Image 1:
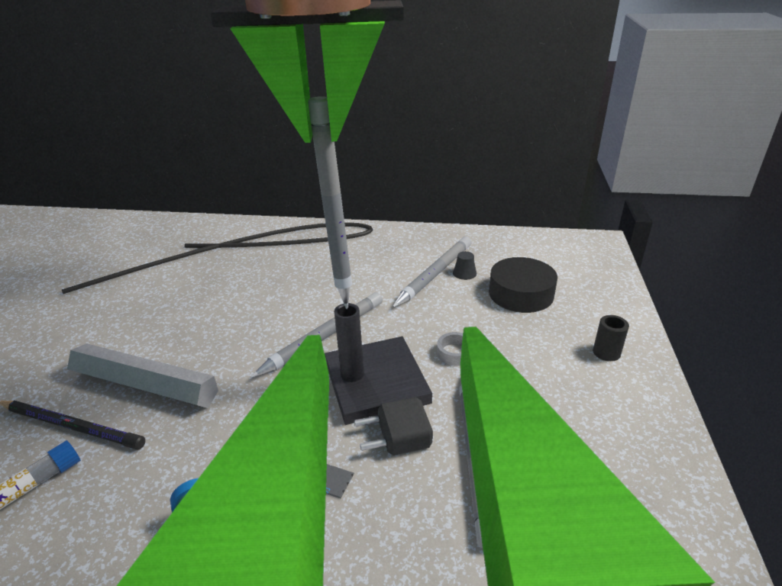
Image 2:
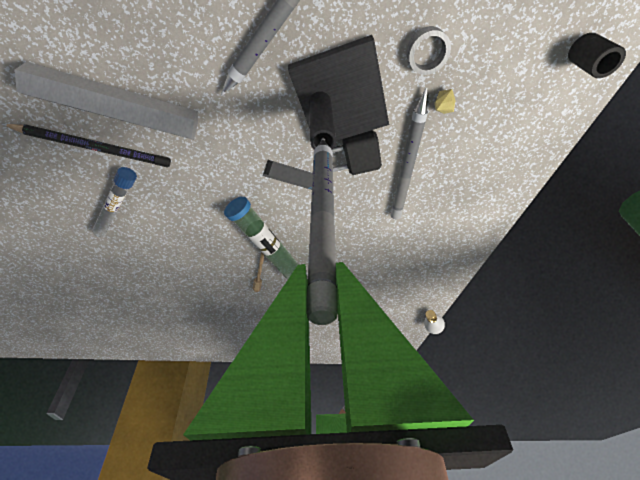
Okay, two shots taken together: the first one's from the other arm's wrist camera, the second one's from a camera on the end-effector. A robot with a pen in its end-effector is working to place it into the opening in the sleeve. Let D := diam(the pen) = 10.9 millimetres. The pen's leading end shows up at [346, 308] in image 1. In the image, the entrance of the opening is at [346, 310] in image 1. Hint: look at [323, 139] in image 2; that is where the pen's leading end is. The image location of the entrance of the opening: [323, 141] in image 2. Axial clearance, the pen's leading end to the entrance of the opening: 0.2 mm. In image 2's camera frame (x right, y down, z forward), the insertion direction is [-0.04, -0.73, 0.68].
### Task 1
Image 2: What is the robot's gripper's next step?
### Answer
Tilt the pen's tail end 2.4° right and 3.6° farther from the camera, pivoting on its leading end. Shift the pen 2.1 mm farther from the camera. Then slide it straight in.
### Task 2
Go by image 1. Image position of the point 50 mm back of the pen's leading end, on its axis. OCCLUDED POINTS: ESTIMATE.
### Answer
[336, 236]
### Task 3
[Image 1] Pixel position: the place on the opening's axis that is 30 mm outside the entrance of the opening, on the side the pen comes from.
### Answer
[343, 270]
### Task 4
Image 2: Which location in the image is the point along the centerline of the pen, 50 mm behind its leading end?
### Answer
[322, 185]
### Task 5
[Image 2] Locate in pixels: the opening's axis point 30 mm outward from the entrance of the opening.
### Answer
[325, 170]
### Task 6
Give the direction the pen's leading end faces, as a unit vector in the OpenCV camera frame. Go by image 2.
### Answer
[0.01, -0.69, 0.72]
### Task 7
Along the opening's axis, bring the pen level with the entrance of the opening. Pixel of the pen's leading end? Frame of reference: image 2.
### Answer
[323, 138]
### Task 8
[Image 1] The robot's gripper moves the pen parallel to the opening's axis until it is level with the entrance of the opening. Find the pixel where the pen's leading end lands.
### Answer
[346, 308]
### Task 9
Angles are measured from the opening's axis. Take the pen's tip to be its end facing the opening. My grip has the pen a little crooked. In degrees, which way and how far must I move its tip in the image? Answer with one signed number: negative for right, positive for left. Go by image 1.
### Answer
2.2°
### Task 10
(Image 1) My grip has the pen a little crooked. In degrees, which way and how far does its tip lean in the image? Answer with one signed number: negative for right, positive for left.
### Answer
-2.2°
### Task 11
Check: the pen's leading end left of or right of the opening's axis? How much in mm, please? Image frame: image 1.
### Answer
Right, 0.1 mm
